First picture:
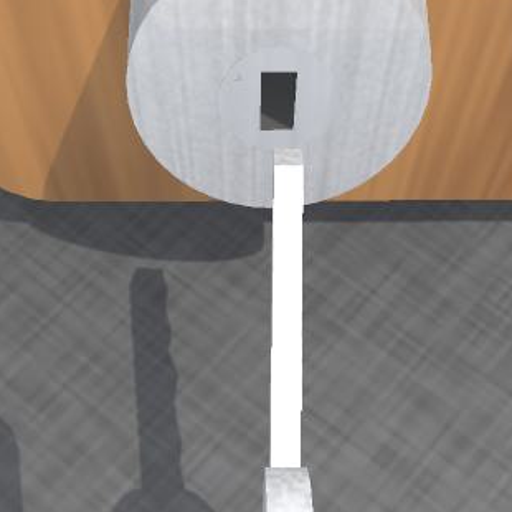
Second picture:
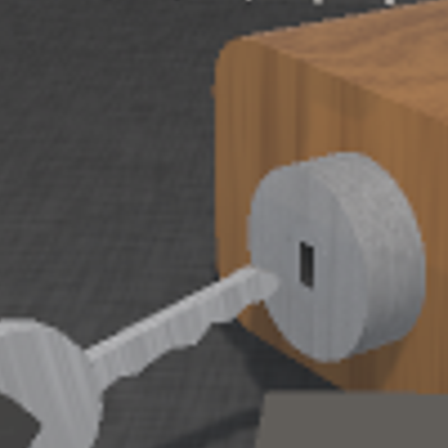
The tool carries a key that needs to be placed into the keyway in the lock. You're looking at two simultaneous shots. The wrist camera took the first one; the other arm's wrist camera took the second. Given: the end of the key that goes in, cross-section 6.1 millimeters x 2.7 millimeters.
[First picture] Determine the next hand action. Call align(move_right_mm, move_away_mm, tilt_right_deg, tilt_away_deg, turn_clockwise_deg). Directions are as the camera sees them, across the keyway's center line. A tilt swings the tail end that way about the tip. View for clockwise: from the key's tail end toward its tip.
align(-0.8, -0.2, 2, -12, 0)

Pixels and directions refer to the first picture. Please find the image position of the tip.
(287, 154)

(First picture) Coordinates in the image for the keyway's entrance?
(277, 102)

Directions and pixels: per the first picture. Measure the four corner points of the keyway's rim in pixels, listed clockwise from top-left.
(261, 71), (297, 71), (293, 129), (260, 130)

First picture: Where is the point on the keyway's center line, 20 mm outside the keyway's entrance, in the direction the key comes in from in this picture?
(280, 273)

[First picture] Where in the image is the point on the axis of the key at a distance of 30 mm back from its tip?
(284, 456)

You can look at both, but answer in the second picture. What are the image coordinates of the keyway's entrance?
(305, 264)

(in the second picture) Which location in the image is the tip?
(274, 277)

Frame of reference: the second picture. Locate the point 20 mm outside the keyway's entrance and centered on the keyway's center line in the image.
(192, 298)

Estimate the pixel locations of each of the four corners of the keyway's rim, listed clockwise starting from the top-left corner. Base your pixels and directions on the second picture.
(299, 239), (313, 247), (312, 289), (299, 281)

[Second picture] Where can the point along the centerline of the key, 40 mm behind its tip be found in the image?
(35, 403)

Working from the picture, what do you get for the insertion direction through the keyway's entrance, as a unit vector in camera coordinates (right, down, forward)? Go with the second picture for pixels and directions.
[0.75, -0.23, 0.63]

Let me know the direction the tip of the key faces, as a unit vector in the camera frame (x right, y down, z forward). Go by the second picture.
[0.75, -0.41, 0.52]

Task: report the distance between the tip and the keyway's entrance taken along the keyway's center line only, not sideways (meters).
0.0064 m

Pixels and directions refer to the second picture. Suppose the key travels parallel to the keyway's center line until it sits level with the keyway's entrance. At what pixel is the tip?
(309, 267)

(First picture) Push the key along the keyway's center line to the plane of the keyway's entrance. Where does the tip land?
(286, 103)
